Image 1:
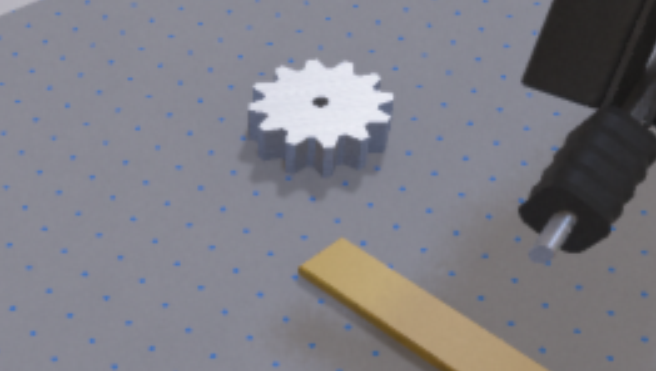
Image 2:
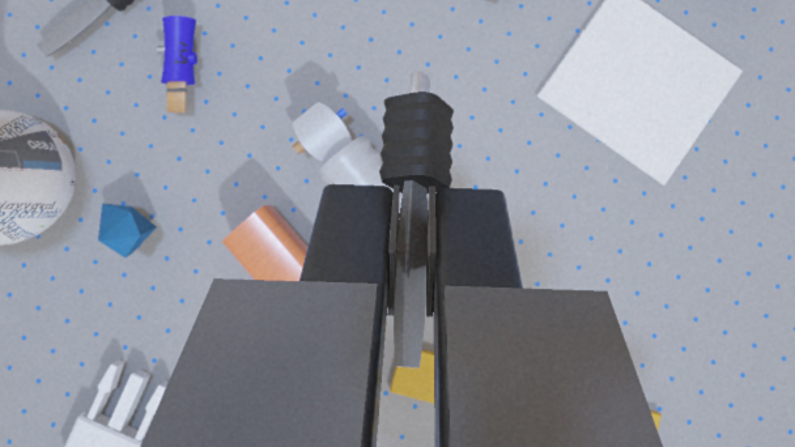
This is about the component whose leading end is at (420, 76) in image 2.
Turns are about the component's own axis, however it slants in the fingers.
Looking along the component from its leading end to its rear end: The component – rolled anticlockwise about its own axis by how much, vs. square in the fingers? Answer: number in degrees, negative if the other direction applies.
-28

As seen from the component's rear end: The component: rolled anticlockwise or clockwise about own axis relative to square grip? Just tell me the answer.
anticlockwise

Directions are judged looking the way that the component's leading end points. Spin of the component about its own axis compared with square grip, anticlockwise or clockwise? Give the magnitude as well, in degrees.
28° anticlockwise
